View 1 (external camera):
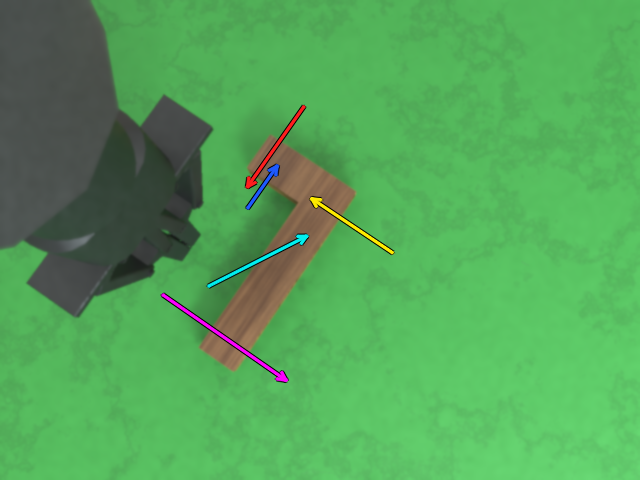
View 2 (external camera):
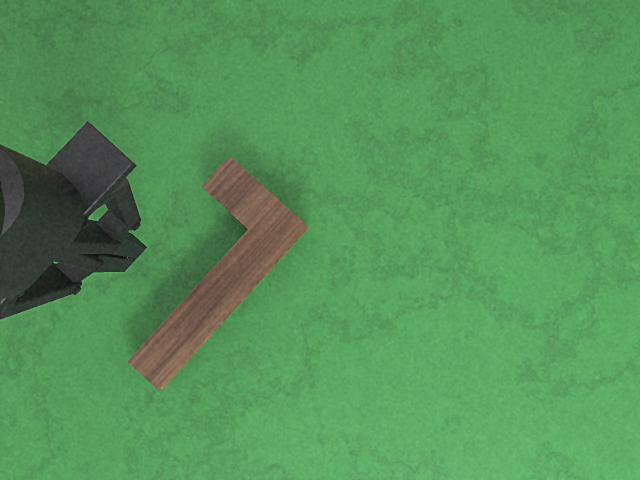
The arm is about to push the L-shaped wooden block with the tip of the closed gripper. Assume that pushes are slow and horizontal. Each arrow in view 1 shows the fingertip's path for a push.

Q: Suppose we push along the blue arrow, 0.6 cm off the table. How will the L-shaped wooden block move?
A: It slides, and turns clockwise by about 10° (seen from above).
